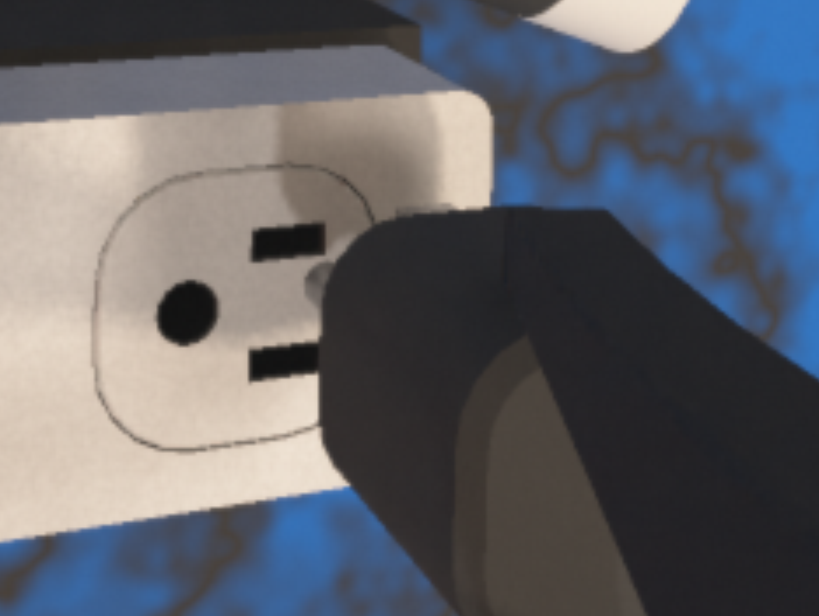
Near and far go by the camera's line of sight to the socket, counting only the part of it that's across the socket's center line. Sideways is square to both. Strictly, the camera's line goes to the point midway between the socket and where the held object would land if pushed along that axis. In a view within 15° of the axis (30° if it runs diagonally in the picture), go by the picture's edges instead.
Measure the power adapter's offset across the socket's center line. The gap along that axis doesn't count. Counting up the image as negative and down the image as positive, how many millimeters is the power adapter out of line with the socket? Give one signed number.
-11.8 mm
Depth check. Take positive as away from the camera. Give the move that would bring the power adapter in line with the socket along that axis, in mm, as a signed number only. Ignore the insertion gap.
-6.7
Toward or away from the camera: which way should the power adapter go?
Toward the camera
